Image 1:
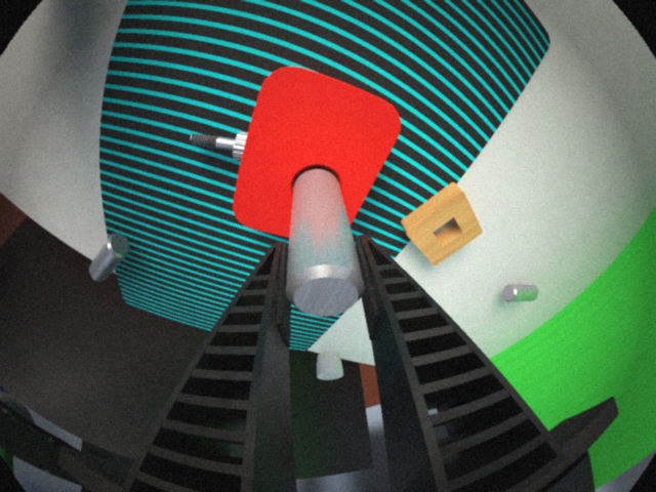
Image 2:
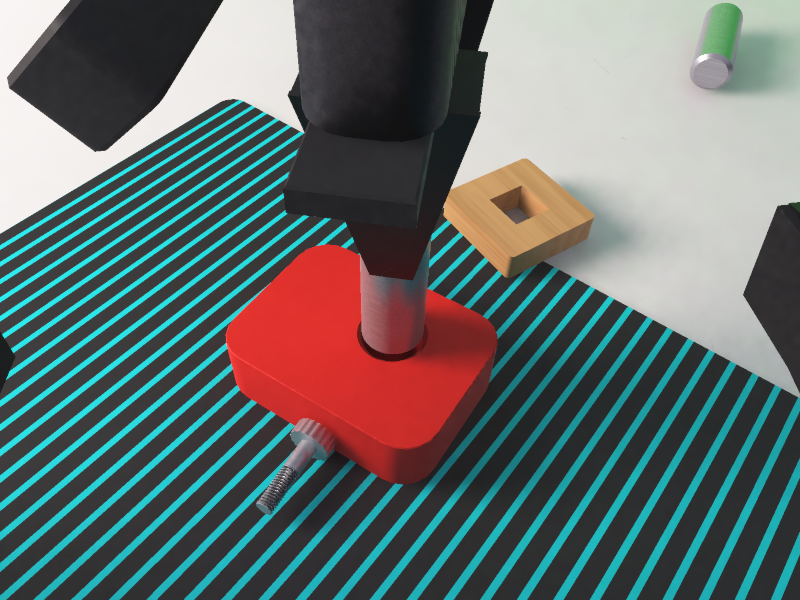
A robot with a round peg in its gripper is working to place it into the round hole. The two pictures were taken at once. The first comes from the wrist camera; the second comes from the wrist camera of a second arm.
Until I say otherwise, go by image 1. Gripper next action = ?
It's lined up and straight, so slide it straight in.
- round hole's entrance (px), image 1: [316, 188]
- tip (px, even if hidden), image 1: [316, 188]
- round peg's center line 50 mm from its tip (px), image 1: [323, 267]
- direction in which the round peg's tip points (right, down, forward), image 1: [-0.07, -0.68, 0.73]
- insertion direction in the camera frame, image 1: [-0.07, -0.68, 0.73]
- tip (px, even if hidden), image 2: [392, 332]
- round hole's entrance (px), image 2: [392, 333]
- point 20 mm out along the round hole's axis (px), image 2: [393, 294]
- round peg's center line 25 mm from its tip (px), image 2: [394, 282]
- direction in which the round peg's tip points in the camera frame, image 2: [-0.02, 0.66, 0.75]
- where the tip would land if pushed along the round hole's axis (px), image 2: [392, 333]
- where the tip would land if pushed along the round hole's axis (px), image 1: [316, 188]
